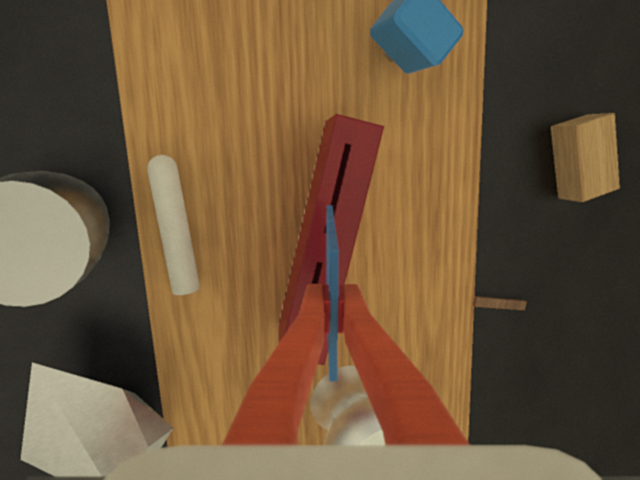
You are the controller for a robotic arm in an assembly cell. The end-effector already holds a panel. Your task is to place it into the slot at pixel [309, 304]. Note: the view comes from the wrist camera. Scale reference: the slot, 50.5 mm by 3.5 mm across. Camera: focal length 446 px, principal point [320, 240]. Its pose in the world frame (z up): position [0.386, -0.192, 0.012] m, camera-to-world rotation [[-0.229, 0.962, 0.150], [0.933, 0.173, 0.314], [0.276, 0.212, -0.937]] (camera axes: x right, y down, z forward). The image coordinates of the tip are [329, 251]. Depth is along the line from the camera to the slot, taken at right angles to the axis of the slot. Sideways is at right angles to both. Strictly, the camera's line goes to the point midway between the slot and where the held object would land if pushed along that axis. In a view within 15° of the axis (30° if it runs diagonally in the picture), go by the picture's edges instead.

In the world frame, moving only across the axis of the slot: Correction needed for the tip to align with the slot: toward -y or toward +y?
-y

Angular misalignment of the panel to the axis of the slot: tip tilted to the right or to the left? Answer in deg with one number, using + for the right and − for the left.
7

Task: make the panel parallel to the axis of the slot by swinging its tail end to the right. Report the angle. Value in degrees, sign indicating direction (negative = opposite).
7

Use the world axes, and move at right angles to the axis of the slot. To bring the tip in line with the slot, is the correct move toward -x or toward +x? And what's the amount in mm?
34.7 mm +x

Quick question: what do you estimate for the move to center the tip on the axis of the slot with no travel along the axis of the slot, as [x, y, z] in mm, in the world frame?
[34.7, -1.3, -0.2]

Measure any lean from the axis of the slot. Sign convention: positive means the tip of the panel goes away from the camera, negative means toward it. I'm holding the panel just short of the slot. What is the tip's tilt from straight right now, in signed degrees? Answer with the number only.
-3

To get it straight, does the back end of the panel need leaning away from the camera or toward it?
Toward the camera

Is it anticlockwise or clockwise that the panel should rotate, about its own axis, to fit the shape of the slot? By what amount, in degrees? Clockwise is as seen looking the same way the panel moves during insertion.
14° clockwise

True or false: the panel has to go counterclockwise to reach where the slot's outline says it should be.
False.

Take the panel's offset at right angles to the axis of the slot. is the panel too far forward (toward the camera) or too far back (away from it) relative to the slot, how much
too far forward, 28.2 mm

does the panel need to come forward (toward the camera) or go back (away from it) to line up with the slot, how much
back, 28.2 mm

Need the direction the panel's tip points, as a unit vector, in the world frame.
[-0.10, 0.26, -0.96]

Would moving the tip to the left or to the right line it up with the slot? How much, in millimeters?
20.3 mm left

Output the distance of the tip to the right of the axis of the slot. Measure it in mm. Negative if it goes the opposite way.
20.3

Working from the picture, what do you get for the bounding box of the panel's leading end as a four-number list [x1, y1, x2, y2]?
[326, 205, 332, 295]

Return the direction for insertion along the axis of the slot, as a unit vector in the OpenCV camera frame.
[-0.10, -0.18, 0.98]

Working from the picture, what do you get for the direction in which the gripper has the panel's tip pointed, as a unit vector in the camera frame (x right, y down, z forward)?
[0.00, -0.26, 0.97]

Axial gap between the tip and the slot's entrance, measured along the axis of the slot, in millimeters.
13.2 mm

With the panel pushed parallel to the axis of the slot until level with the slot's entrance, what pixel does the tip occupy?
[326, 246]

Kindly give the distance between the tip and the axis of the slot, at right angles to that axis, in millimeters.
34.7
